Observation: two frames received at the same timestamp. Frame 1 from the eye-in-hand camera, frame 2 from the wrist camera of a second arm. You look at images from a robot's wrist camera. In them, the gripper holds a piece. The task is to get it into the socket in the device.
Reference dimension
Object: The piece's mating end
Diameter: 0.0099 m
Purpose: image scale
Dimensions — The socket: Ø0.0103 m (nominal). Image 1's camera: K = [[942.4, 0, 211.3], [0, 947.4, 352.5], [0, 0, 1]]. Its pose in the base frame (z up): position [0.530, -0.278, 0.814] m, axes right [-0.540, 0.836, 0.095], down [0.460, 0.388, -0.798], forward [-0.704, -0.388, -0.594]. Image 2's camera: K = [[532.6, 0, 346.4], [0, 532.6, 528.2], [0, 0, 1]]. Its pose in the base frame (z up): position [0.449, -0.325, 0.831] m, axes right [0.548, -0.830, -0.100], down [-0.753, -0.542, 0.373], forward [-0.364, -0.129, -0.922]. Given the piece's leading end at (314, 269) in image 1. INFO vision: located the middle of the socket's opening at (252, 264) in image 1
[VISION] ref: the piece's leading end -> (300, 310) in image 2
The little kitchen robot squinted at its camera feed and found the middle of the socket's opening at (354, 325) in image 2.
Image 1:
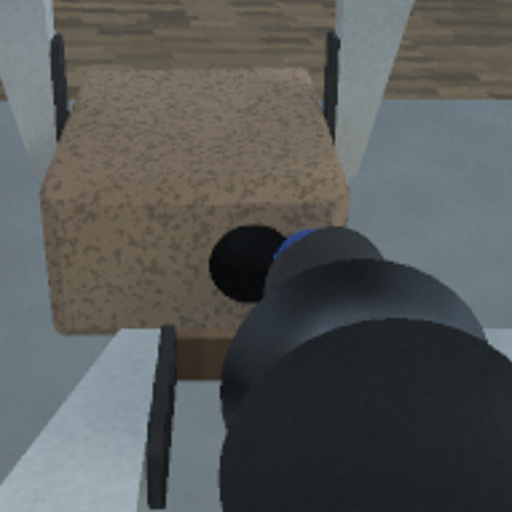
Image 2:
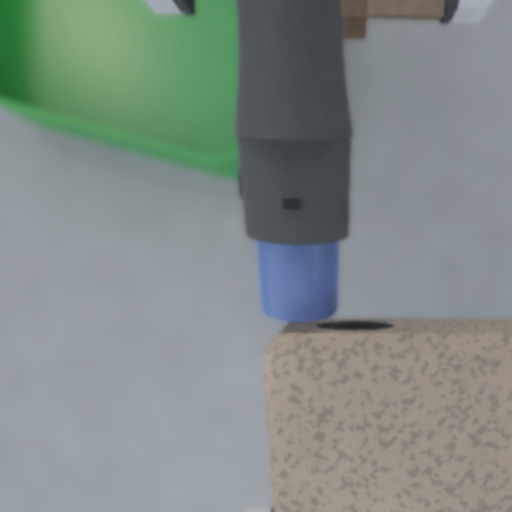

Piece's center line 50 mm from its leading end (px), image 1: (381, 464)
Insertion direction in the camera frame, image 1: [-0.01, -0.52, 0.85]
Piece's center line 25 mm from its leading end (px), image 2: (291, 51)
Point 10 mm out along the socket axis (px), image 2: (355, 238)
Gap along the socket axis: 0.2 cm
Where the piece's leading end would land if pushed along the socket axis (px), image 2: (300, 325)
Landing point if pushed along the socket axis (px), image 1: (312, 262)

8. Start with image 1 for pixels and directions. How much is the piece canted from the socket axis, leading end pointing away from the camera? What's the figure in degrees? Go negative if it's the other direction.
12

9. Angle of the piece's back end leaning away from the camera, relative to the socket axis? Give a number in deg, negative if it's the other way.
-12

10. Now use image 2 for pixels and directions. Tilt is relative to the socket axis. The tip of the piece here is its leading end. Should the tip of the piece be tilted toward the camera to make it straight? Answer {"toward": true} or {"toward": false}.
{"toward": true}

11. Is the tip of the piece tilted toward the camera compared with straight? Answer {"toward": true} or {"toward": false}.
{"toward": false}
